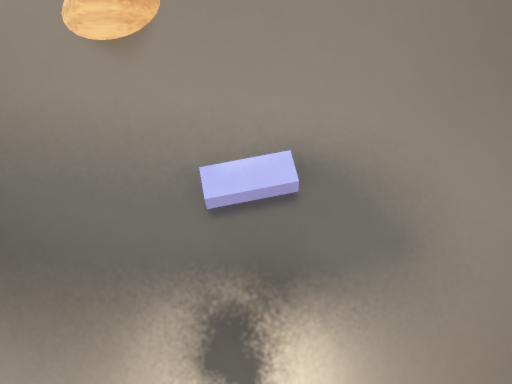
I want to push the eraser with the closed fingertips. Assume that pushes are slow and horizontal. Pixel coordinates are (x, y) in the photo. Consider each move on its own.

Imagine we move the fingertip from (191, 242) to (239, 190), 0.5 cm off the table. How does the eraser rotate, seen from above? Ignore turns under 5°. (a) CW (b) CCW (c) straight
a

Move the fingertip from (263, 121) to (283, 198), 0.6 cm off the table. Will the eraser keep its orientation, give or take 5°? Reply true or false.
false

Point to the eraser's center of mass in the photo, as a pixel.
(249, 179)

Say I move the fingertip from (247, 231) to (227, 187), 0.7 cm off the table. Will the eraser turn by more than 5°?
Yes

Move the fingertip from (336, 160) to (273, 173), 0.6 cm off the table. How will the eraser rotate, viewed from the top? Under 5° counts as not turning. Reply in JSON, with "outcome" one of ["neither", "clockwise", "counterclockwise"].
{"outcome": "neither"}

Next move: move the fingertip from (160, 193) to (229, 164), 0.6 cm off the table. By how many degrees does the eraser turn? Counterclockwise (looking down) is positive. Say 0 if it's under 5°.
-26

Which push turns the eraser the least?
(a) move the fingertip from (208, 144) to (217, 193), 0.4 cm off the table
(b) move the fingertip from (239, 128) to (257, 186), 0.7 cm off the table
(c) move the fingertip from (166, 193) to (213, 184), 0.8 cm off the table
(c)

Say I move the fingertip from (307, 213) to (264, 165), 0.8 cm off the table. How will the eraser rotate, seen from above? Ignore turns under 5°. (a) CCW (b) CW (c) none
a

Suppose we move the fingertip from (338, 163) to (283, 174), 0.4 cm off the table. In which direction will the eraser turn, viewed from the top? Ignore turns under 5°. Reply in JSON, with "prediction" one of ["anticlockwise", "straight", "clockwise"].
{"prediction": "straight"}

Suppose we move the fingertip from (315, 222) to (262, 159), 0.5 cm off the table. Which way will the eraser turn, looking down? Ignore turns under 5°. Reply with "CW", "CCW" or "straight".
CCW
